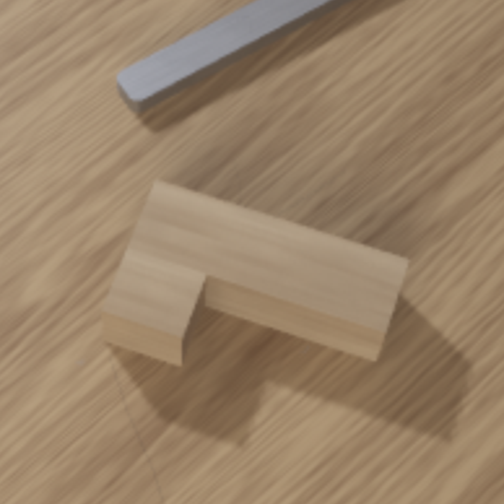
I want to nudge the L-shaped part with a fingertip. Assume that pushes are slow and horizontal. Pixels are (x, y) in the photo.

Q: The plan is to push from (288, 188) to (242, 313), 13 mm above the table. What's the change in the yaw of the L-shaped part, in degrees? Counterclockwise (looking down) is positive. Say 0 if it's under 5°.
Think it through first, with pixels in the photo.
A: In the photo, it goes mostly down.
The center of mass is at (242, 278).
The push's line passes right of the center of mass.
Pushing down, right of the center of mass, turns it clockwise.
Answer: -29
